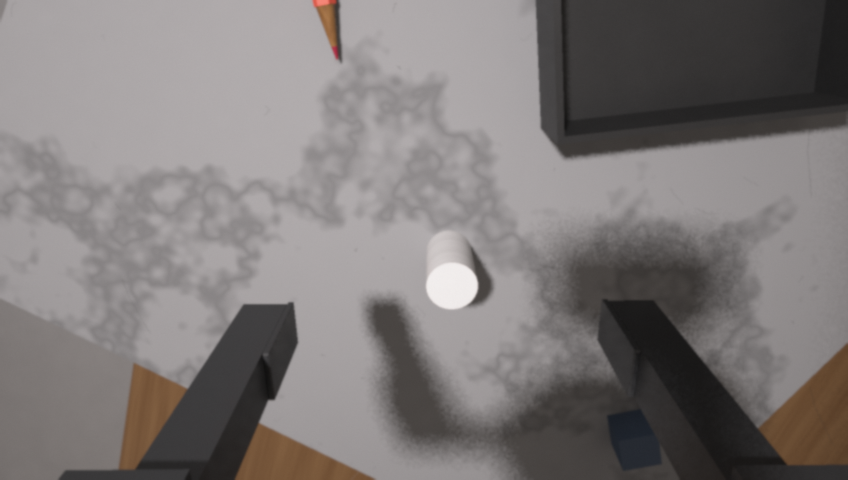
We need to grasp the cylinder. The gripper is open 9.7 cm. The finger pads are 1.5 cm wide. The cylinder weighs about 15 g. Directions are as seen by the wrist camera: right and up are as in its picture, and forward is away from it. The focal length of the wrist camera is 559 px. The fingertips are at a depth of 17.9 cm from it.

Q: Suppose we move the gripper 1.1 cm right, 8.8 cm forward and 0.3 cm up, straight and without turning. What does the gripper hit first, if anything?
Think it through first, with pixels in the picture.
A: Path of the gripper's tip: [447, 320] to [461, 287]
Height above the table: 11.1 cm to 2.8 cm
Nothing is in the way.
Answer: Nothing
